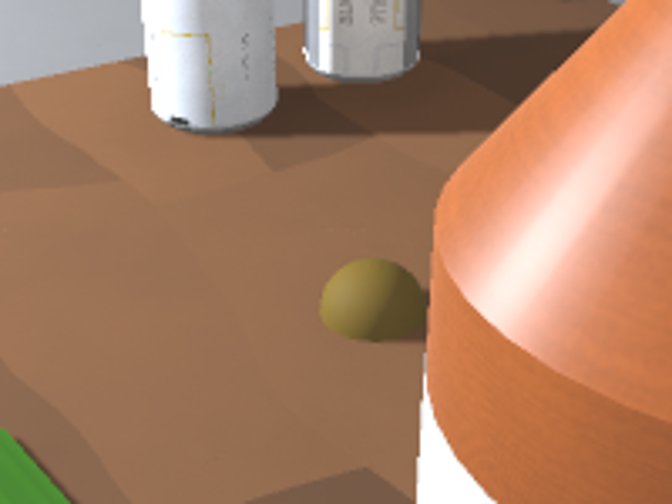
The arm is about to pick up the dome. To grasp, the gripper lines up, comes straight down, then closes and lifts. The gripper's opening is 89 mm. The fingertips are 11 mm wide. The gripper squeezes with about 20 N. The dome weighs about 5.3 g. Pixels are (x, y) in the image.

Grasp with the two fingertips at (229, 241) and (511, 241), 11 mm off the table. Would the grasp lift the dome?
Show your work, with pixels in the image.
Way in: clear.
Between the pads: nothing. They close 6 mm to the side of it.
Answer: No
